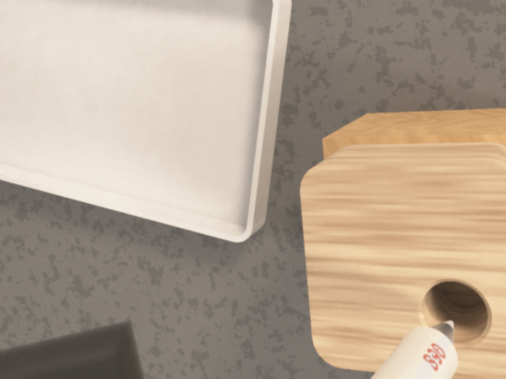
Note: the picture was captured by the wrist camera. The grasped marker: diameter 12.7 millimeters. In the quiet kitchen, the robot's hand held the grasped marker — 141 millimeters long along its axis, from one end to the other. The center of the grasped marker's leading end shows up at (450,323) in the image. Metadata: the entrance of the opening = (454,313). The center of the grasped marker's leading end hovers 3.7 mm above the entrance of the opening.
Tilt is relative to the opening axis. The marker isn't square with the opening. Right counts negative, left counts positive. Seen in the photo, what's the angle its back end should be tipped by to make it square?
-8°
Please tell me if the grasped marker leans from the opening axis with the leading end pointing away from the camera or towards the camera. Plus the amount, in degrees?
4° towards
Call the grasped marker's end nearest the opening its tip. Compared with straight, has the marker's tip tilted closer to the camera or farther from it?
Closer to the camera.
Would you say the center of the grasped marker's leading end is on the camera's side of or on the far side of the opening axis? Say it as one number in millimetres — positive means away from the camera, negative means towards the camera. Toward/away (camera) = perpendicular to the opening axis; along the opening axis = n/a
1.2
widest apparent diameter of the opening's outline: 69 px
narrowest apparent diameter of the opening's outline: 58 px
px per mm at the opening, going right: 4.3
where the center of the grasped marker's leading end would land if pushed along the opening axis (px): (452,317)
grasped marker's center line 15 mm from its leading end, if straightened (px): (444,347)
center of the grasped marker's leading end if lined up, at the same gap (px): (452,318)
